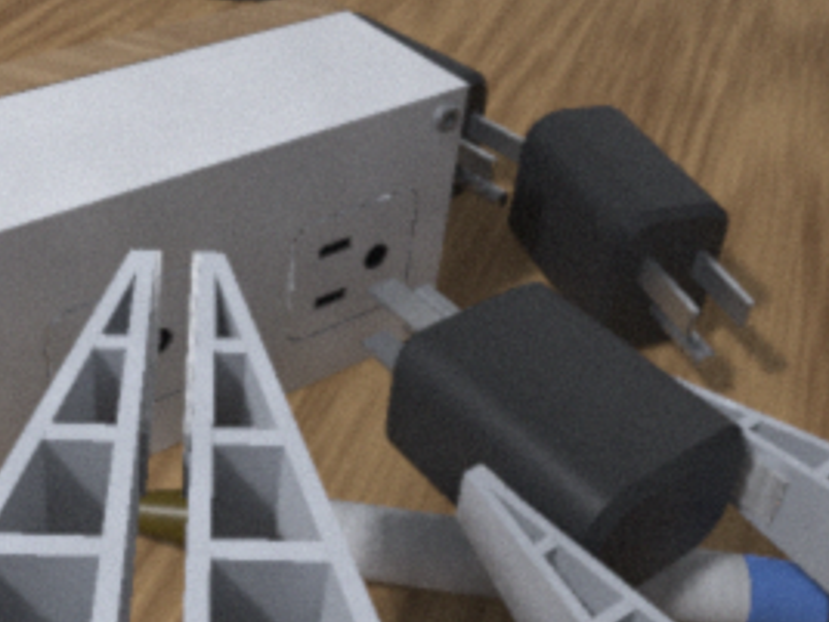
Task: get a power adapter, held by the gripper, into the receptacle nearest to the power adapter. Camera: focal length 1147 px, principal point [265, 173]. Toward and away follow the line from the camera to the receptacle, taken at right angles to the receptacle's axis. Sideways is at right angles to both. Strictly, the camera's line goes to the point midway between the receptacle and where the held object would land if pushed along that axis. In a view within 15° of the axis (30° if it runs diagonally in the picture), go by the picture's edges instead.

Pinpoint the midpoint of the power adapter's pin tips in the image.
[396, 302]

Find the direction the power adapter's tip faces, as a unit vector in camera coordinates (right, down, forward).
[-0.56, -0.46, 0.68]

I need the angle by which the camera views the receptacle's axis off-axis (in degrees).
53.2°

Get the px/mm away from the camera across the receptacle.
3.0

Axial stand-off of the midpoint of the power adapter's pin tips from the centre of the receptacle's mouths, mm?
13.9 mm

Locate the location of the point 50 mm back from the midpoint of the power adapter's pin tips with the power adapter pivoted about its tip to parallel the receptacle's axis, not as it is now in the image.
[593, 469]

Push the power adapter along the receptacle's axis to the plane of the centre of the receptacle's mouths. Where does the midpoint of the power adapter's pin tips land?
[352, 264]
